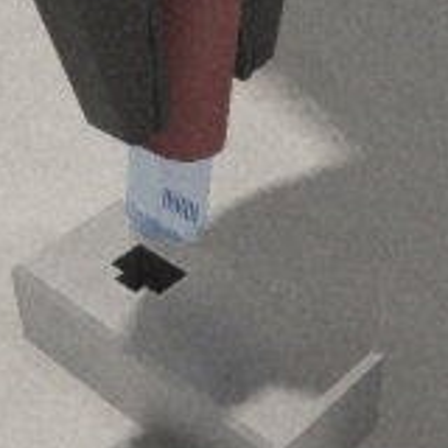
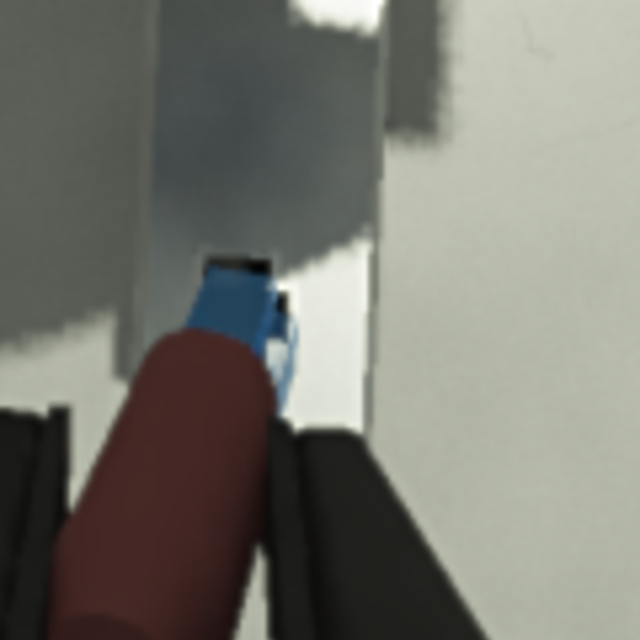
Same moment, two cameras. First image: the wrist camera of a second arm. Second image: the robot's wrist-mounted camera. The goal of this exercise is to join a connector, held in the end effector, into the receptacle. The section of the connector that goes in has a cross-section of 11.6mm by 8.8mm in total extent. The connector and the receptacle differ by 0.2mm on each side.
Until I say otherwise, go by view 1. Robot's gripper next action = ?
Swing the connector's rear end 9 degrees left and 9 degrees toward the camera, pivoting on its tip. Shift the connector 3 mm left and 4 mm away from the camera. Then slide it straight in.
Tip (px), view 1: (164, 224)
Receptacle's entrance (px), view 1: (148, 268)
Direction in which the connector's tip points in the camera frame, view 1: [-0.08, 0.89, 0.45]
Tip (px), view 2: (241, 330)
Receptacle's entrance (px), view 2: (235, 313)
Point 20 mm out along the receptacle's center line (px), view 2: (241, 429)
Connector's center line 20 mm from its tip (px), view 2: (195, 459)
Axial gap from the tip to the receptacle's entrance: 13 mm
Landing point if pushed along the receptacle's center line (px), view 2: (237, 265)
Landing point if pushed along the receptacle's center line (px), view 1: (170, 282)
